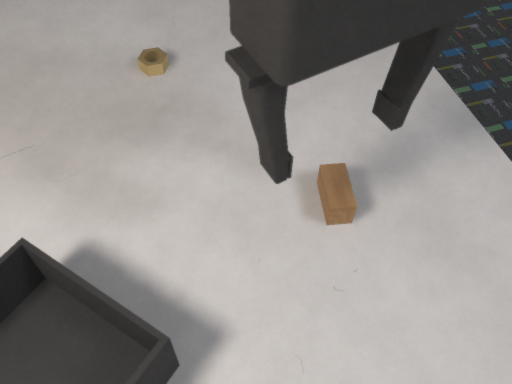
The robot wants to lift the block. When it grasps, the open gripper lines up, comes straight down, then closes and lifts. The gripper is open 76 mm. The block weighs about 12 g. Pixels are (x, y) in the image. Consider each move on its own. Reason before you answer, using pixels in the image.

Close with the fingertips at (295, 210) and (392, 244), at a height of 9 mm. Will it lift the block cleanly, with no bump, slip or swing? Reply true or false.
Way in: clear.
The fingers overlap it by 14 mm from their tips.
They only catch its edge, so the first finger pushes it aside.
Answer: false

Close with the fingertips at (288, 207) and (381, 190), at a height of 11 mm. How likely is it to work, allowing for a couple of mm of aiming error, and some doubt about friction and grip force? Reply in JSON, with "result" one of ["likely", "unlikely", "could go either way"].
Way in: clear.
The fingers overlap it by 12 mm from their tips.
Width at the pads: 22 mm
Once gripped, the pads press on it head-on.
Weight: about 12 g
Center of mass: (335, 193), 4 mm horizontally from the middle of where it's gripped
The pads can hold that.
Answer: {"result": "likely"}

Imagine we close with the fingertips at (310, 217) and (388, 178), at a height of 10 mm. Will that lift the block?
Way in: clear.
The fingers overlap it by 12 mm from their tips.
Width at the pads: 23 mm
Once gripped, the pads press on it head-on.
Weight: about 12 g
Center of mass: (335, 193), 9 mm horizontally from the middle of where it's gripped
The pads can hold that.
Answer: Yes
